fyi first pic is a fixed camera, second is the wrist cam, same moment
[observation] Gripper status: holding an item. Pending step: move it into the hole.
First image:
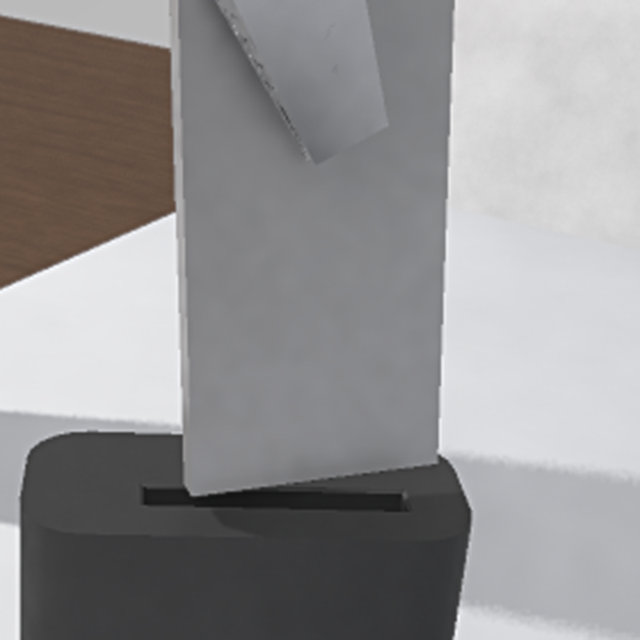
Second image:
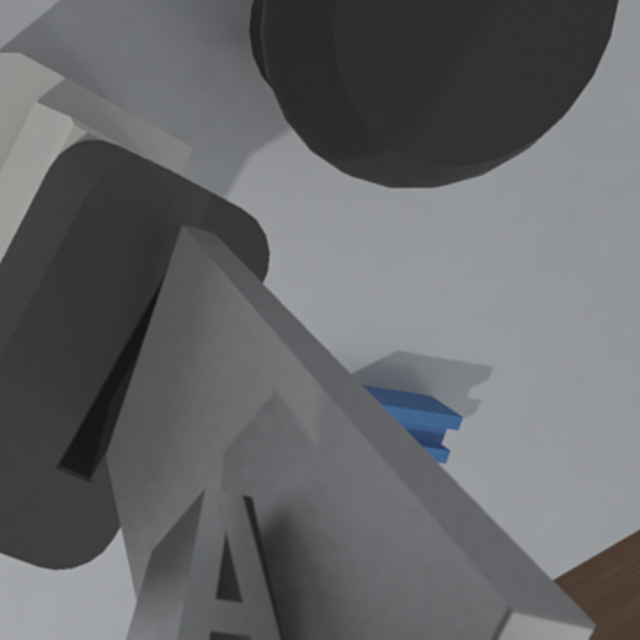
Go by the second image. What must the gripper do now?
Tilt the item's rear end 7 deg to the right, pivoting on its tip. Twist it 13 deg clockwise, as seen from its rear end. Shift the item 2.3 mm to the left and 4.8 mm toward the bottom of the picture. Then guide it straight in.

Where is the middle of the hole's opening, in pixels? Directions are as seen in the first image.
(276, 497)

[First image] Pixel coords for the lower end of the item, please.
(313, 474)

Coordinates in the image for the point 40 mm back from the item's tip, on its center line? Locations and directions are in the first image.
(314, 212)

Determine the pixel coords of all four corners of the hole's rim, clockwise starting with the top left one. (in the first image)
(143, 484), (402, 491), (409, 510), (143, 503)

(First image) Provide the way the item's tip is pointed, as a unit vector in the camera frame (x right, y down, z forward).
[0.00, 0.94, 0.34]

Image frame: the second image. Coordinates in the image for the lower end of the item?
(157, 348)

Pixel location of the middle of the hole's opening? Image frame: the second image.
(134, 369)

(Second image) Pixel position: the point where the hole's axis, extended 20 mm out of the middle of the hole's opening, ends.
(173, 426)

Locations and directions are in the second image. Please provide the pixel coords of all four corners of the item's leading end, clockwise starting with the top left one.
(182, 224), (213, 232), (134, 461), (105, 455)

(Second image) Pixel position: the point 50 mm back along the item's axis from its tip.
(249, 556)

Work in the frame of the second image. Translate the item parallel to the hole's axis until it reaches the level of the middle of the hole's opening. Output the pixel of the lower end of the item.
(150, 339)

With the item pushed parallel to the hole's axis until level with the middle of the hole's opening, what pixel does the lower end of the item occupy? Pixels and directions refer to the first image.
(311, 497)

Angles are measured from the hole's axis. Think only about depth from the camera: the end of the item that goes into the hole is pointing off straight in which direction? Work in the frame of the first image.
Toward the camera

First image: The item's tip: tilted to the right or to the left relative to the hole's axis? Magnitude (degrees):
Right, 5 deg

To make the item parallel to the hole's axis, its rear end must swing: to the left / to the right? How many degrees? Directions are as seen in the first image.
Right, 5 deg
